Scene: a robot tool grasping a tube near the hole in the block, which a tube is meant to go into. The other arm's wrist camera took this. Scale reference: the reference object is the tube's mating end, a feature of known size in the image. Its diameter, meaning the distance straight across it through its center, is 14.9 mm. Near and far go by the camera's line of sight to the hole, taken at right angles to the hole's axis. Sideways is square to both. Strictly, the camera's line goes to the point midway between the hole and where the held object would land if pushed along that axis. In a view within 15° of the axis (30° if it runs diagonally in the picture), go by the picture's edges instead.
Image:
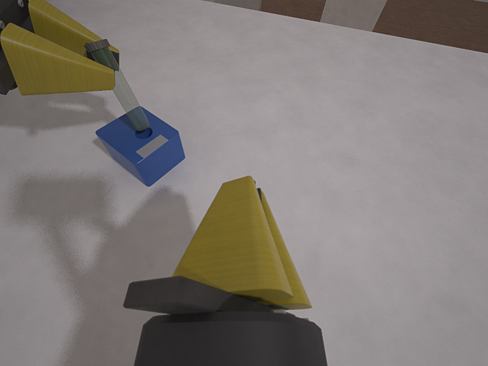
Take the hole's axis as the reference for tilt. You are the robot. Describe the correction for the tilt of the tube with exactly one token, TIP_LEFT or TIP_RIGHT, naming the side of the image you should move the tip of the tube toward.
TIP_LEFT

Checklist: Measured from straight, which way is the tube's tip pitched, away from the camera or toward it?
The tip is pitched 25° toward the camera.

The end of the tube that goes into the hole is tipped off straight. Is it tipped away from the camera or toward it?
toward

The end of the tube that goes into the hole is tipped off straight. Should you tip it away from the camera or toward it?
away

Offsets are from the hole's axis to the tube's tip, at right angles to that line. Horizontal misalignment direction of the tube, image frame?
right

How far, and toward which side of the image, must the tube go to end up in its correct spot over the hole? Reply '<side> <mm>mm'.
left 1.8mm
